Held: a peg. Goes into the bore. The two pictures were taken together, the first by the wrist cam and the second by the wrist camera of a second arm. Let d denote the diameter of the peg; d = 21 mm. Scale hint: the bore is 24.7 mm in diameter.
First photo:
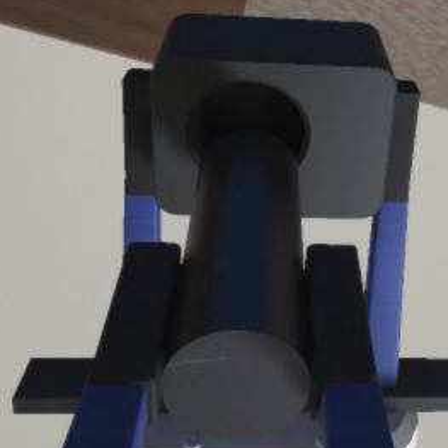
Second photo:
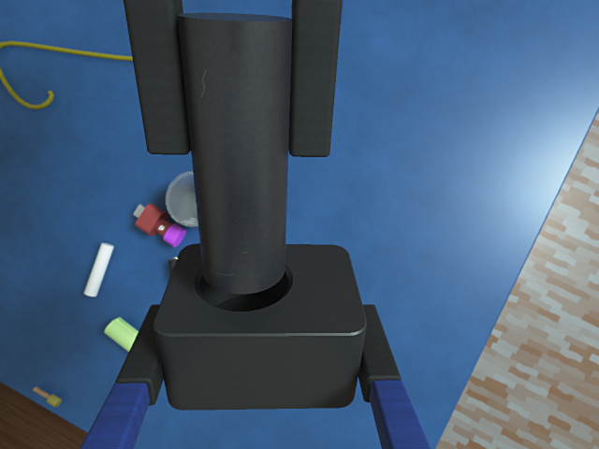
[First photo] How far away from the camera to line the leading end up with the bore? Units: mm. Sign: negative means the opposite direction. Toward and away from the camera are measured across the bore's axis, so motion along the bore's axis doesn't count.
-5.2
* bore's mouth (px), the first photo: [248, 135]
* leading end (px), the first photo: [249, 174]
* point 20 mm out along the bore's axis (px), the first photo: [244, 185]
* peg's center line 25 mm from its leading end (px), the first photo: [244, 246]
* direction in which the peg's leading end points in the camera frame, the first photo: [-0.08, -0.43, 0.90]
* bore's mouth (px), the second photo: [244, 277]
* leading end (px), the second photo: [244, 267]
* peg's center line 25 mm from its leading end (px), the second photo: [241, 178]
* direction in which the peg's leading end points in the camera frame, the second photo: [-0.04, 0.86, 0.50]
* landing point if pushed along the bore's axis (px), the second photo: [245, 289]
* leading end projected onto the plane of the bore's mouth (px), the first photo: [250, 156]
